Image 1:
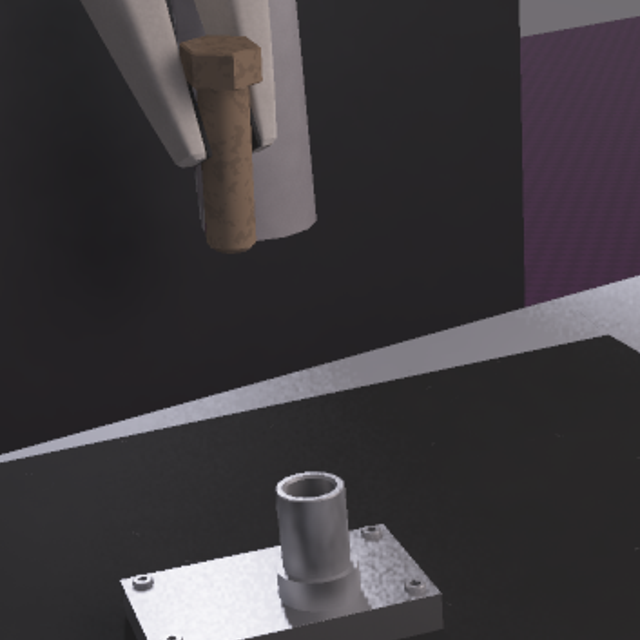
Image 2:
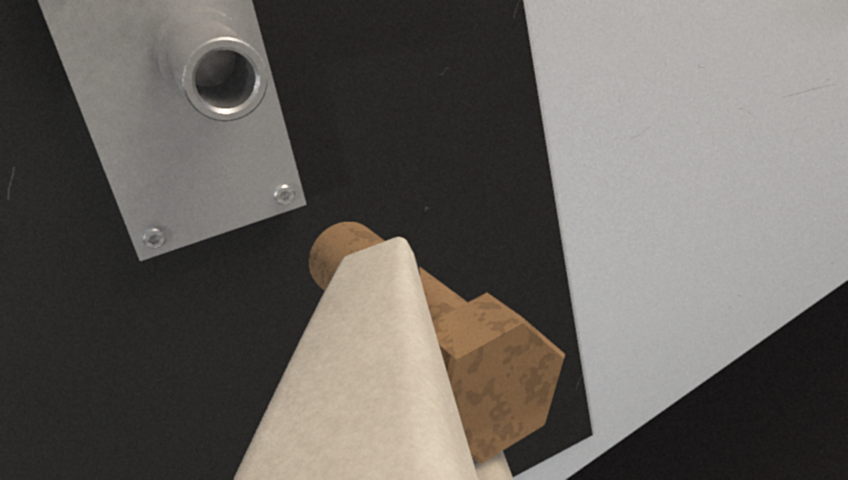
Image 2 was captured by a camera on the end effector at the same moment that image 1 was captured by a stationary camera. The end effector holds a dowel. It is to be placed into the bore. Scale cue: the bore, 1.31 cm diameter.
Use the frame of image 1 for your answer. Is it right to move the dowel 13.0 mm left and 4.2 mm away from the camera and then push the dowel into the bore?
Not yet. That move goes the wrong way. Swing the dowel's back end 3 degrees left and 5 degrees away from the camera, pivoting on its tip. Shift the dowel 13.0 mm right and 4.2 mm away from the camera. Then slide it straight in.
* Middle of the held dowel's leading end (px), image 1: (231, 246)
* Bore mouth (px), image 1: (309, 486)
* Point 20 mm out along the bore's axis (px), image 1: (302, 415)
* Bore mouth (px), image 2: (226, 80)
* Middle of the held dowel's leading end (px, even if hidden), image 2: (340, 253)
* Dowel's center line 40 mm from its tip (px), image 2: (471, 367)
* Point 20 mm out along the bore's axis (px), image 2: (246, 103)
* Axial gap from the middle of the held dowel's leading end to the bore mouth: 66.2 mm
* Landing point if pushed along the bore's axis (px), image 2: (247, 136)
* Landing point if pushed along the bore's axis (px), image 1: (260, 497)
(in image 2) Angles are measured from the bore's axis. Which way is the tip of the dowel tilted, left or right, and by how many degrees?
Left, 5 degrees
